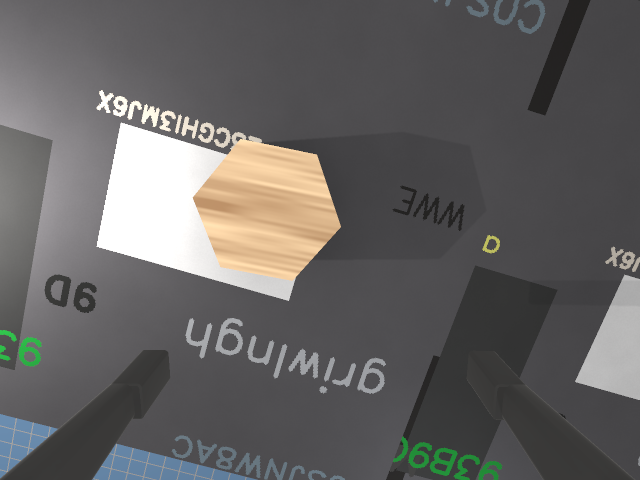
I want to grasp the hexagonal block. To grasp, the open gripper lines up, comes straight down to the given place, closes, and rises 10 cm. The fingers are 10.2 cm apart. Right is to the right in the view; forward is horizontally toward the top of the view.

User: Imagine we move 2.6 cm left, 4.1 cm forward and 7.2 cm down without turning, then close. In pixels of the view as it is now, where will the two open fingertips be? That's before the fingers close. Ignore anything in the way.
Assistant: [164, 216] and [368, 217]

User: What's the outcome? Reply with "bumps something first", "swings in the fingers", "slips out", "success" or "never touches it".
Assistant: success
